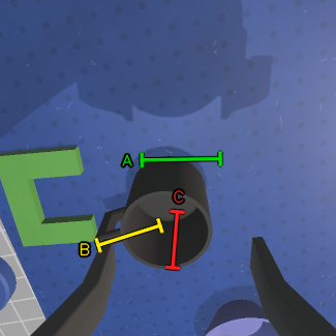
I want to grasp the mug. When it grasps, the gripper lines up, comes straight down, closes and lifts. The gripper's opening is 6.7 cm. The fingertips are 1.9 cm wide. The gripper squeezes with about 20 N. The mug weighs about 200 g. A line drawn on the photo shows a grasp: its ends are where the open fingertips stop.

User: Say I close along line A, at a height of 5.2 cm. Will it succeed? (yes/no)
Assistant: no
